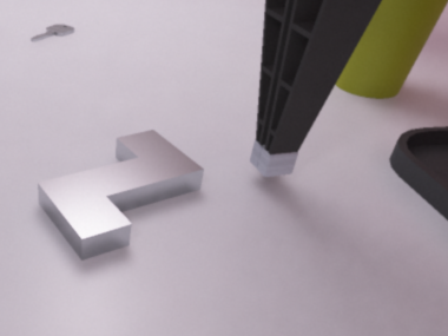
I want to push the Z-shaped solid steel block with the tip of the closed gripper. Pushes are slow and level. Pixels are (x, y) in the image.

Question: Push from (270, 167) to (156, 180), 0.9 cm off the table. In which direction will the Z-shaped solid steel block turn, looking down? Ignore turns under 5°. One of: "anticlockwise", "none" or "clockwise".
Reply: none
